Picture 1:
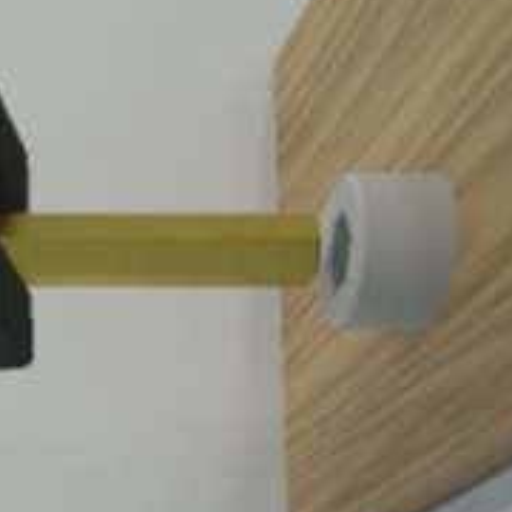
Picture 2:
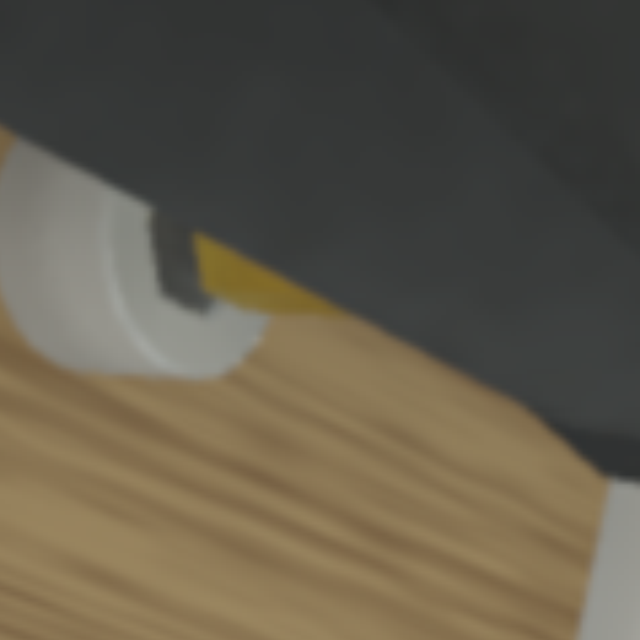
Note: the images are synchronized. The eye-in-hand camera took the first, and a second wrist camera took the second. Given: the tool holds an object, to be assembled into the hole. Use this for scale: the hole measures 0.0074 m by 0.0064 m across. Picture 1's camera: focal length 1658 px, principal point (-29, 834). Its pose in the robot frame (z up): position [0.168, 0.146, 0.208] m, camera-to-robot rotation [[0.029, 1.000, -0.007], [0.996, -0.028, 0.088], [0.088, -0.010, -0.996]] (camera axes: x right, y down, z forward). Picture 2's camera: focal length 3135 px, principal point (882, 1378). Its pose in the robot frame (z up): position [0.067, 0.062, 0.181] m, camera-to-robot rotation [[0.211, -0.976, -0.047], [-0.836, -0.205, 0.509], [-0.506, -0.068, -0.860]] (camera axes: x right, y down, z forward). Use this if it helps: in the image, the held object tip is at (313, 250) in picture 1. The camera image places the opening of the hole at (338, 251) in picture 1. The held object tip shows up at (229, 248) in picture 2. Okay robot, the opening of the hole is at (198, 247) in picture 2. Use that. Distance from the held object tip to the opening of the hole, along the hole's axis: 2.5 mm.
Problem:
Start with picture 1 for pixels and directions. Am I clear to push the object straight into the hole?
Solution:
Yes. It's lined up and straight, so push it straight in.
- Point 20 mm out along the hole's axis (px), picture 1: (132, 251)
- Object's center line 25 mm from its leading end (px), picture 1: (54, 250)
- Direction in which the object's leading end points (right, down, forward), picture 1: [1.00, -0.03, 0.09]
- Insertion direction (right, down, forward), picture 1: [1.00, -0.03, 0.09]
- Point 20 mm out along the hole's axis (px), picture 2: (472, 256)
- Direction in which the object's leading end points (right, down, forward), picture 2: [-0.84, -0.20, 0.51]
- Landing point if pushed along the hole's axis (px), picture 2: (197, 247)
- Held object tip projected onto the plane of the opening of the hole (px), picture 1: (338, 251)

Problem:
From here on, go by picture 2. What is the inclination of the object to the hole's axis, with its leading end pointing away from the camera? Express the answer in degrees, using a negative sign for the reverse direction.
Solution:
0.0
